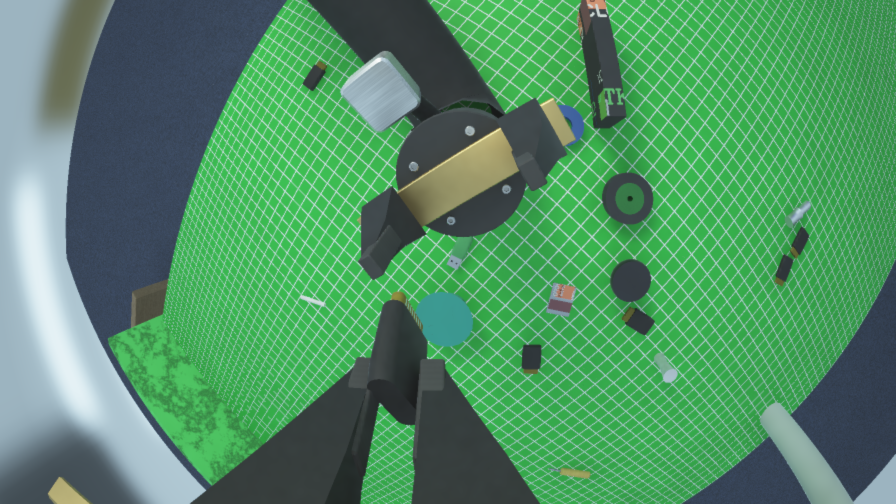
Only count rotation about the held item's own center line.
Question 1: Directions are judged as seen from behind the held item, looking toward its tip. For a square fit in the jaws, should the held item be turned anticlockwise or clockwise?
clockwise
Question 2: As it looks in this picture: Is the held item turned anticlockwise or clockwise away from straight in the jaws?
anticlockwise
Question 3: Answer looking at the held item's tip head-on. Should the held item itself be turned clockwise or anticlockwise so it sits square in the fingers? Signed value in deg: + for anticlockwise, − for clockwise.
22.2
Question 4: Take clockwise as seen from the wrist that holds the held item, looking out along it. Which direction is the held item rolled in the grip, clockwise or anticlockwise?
anticlockwise
